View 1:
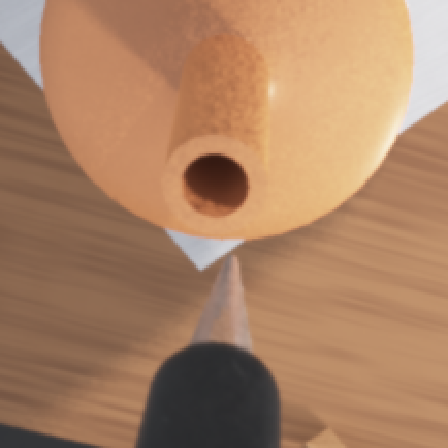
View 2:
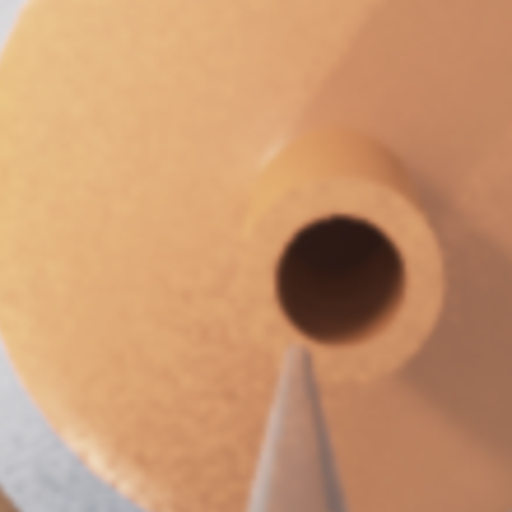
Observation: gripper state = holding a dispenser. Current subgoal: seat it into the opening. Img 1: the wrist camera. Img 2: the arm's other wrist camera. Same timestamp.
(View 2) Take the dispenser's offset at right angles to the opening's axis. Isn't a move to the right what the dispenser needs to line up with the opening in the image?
Yes
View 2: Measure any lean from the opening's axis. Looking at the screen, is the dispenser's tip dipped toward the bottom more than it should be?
No
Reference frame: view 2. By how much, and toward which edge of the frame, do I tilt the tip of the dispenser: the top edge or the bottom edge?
10.6° toward the bottom edge
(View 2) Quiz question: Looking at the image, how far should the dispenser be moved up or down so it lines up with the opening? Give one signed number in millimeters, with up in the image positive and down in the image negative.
+1.3 mm
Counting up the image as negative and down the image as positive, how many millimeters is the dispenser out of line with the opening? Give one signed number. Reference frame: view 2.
+1.3 mm
